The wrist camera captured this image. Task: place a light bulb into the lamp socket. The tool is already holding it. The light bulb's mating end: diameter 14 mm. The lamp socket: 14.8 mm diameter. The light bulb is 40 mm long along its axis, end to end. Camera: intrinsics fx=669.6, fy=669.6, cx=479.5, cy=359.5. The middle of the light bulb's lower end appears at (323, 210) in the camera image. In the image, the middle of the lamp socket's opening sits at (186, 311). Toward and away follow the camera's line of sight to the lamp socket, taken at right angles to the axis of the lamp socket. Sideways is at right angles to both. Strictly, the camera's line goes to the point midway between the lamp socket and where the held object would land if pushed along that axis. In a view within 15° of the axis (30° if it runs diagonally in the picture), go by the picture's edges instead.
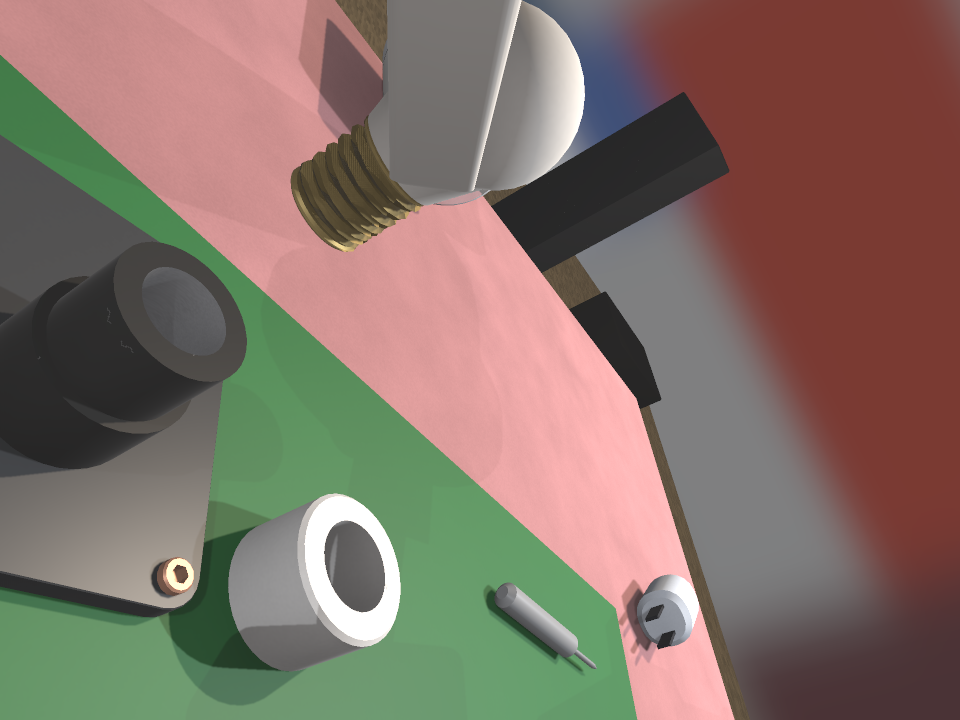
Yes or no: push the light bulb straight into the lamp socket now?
No. Move the light bulb 1.2 mm down in the image and 4.4 mm toward the camera. Then guide it straight in.
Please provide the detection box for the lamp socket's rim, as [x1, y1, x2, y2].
[141, 267, 225, 355]
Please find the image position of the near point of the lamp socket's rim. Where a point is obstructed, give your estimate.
(157, 330)
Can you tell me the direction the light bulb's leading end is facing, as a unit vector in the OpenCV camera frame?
[-0.84, 0.42, 0.35]
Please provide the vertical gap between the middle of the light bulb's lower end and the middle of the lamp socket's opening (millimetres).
26.1 mm
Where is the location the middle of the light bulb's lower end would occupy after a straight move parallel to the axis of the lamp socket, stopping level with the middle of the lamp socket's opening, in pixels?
(196, 294)
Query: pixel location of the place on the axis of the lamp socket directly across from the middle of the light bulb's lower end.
(316, 225)
